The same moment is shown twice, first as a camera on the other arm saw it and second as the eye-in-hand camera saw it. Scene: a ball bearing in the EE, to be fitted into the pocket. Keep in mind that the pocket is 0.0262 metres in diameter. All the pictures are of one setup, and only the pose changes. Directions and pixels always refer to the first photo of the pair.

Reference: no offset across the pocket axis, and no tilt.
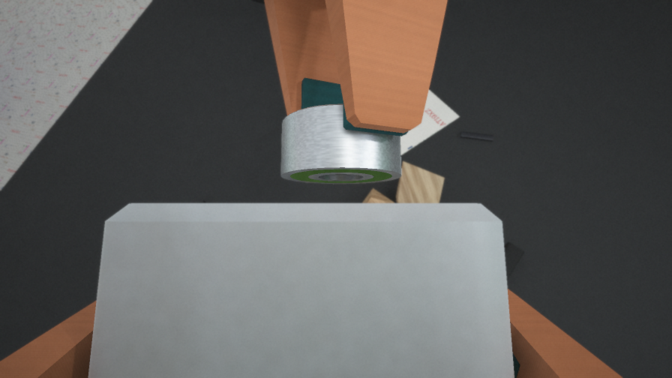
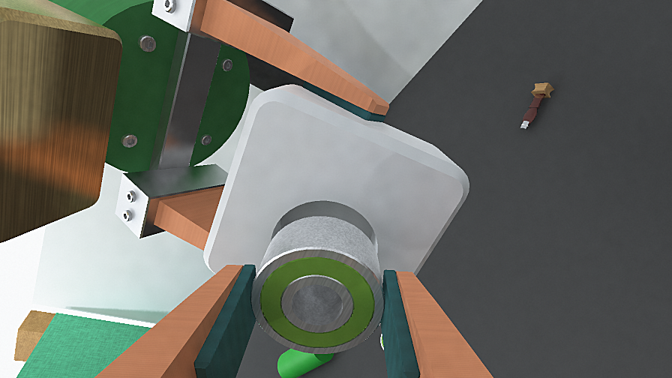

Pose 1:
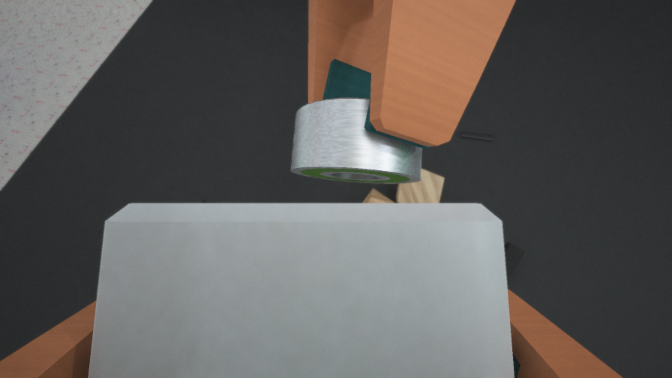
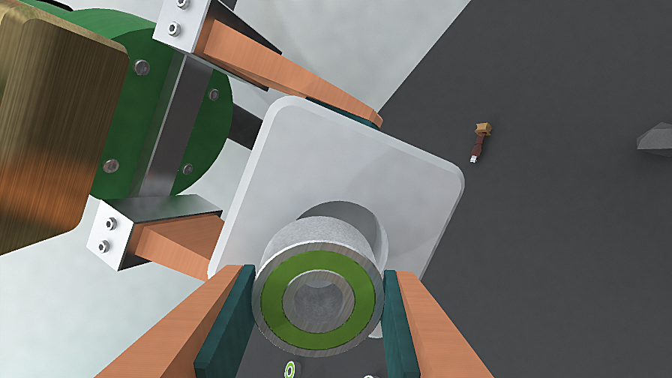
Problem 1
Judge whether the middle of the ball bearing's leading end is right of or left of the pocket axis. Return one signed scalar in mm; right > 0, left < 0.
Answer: 3

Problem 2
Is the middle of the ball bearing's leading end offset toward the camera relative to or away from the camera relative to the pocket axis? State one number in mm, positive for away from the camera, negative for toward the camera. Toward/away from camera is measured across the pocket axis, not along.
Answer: -4

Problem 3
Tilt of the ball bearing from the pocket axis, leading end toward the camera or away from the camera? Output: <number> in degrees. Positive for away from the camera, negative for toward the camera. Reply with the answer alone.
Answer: 2

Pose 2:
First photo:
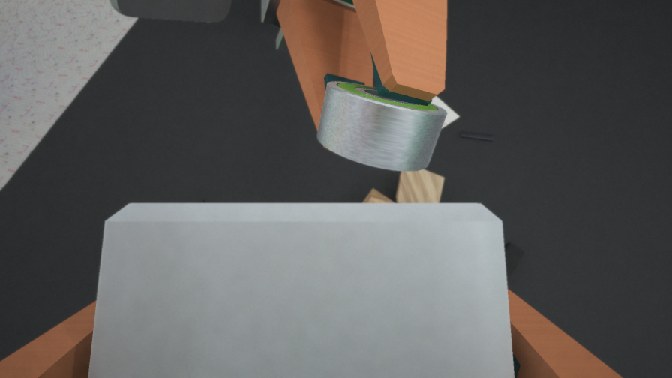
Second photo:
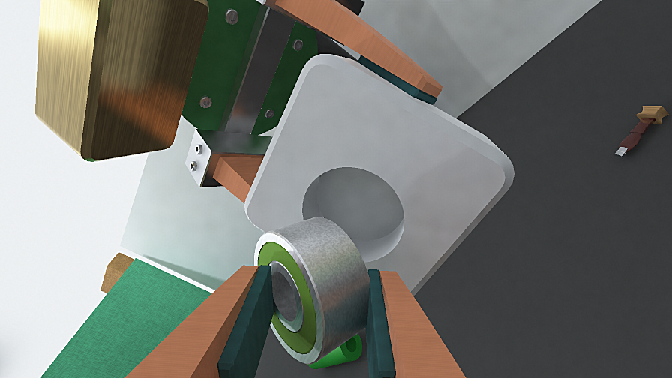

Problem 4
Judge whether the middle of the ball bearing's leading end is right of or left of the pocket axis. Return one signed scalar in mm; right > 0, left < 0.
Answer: 7

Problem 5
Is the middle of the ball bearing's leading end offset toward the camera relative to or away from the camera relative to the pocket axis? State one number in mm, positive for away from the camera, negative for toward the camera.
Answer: 3

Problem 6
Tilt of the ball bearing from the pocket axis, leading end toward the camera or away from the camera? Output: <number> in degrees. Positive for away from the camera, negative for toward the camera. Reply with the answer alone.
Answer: 31
